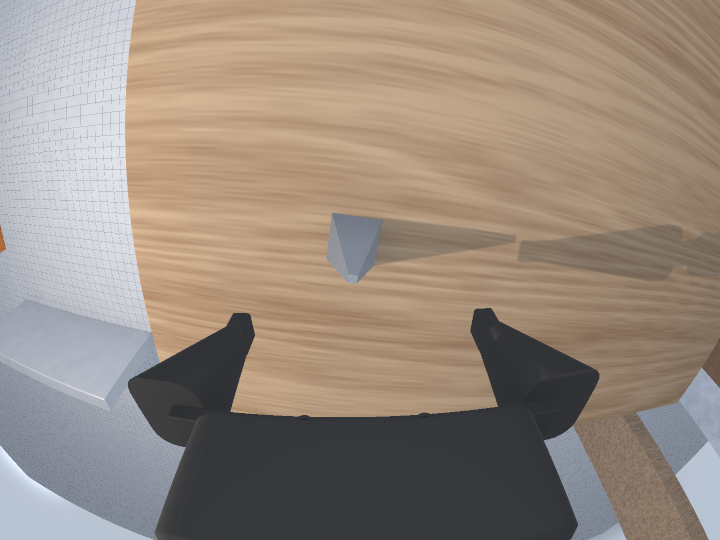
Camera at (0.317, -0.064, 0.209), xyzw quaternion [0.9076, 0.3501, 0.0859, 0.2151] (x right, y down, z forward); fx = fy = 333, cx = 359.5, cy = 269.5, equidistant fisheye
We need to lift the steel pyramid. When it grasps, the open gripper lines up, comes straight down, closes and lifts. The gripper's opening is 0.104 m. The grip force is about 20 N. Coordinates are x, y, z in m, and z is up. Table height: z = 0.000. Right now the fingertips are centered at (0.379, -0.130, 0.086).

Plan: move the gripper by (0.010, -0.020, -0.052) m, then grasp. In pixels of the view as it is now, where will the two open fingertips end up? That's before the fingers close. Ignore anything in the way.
(270, 303) and (433, 300)

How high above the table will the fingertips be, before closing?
0.034 m

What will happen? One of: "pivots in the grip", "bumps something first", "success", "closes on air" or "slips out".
closes on air

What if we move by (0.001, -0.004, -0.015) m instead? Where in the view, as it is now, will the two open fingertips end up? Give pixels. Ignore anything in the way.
(258, 314) and (459, 310)

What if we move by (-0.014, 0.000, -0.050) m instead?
(256, 261) and (432, 257)

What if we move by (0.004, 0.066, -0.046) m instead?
(353, 201) and (534, 203)

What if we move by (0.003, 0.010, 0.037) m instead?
(248, 371) and (520, 362)

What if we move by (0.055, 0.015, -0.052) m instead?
(359, 311) and (512, 305)

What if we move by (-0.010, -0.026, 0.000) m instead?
(212, 343) and (418, 343)

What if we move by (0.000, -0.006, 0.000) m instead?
(246, 332) and (461, 329)
